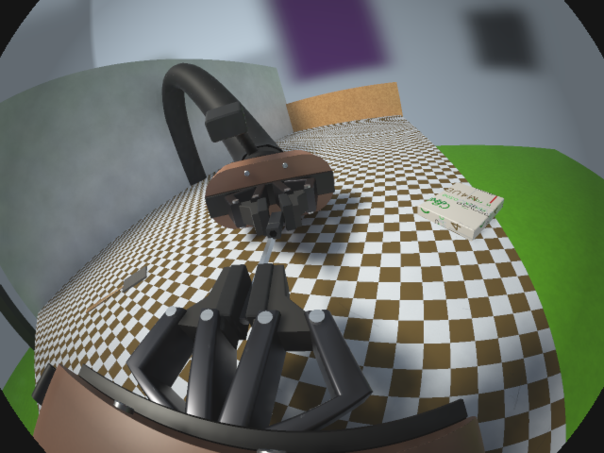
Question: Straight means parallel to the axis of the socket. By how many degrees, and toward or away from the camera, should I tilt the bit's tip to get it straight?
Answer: 4 degrees, away from the camera.
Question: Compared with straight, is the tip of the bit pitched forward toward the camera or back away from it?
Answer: The tip is pitched forward toward the camera.
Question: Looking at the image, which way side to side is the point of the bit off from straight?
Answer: Right
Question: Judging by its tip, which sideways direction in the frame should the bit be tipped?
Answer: Left
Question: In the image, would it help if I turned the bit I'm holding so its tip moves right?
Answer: No
